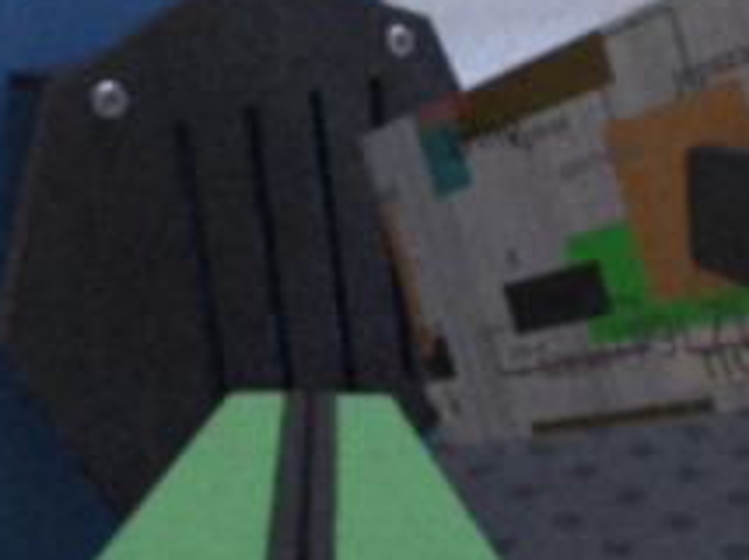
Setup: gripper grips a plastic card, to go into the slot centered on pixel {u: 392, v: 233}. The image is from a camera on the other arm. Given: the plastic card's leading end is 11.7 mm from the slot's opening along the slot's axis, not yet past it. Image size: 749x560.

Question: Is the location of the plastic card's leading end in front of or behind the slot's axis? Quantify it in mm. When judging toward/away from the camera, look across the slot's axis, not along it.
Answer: In front, 3.2 mm
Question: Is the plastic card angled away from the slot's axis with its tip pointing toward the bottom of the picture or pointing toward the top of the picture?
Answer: Down
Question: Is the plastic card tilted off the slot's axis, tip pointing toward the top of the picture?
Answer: No
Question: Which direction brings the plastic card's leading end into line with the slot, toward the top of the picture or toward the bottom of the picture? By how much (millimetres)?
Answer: Up, 9.0 mm
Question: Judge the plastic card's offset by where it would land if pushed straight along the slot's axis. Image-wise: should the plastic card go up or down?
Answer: Up
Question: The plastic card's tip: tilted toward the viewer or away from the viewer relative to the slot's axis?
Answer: Away
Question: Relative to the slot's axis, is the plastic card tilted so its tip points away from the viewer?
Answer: Yes
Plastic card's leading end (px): (406, 290)
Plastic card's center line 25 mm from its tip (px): (497, 263)
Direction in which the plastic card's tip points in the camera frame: [-0.54, 0.22, 0.81]
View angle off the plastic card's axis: 36°
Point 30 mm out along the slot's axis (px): (504, 259)
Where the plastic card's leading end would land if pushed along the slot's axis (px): (365, 279)
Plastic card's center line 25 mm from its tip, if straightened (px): (503, 317)
